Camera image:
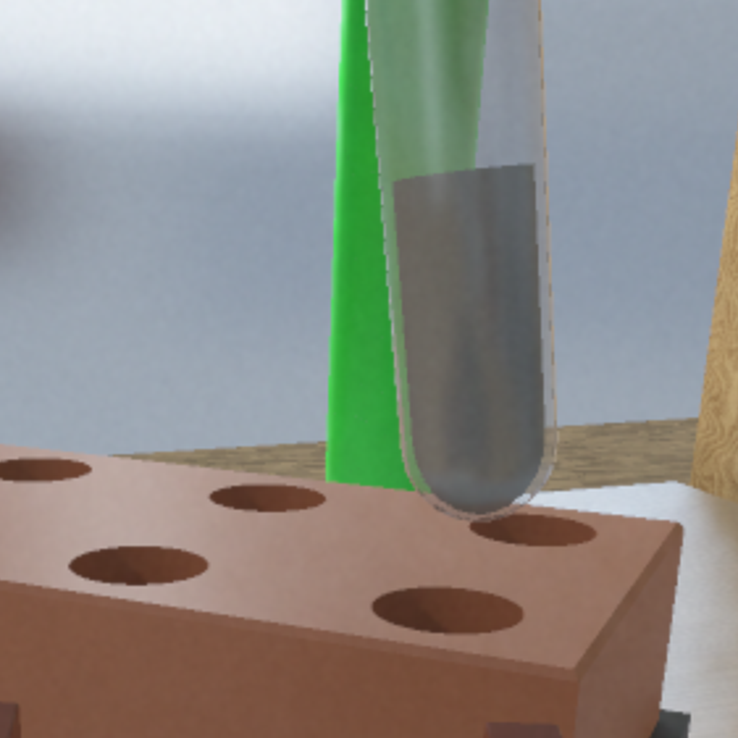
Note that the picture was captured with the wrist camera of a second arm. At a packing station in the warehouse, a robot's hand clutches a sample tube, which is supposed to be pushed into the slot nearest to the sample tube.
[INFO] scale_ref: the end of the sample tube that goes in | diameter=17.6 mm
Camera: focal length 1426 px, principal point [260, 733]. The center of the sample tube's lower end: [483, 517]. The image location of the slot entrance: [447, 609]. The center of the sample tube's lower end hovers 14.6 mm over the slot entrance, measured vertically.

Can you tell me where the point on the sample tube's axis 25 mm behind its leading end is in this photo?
[470, 294]
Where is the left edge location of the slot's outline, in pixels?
[371, 604]
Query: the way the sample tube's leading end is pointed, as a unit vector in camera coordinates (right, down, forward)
[0.12, 0.91, 0.39]
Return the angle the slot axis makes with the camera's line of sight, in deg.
72.4°
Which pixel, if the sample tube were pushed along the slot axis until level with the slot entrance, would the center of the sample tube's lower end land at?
[473, 636]
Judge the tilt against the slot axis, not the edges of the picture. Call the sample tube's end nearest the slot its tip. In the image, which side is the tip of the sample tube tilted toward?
Right
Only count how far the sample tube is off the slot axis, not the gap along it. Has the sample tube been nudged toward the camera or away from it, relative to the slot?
Toward it
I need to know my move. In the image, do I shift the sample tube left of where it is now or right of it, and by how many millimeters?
Left of it, 3.5 mm
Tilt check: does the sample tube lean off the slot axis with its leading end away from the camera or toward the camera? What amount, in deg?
Away, 1.3°
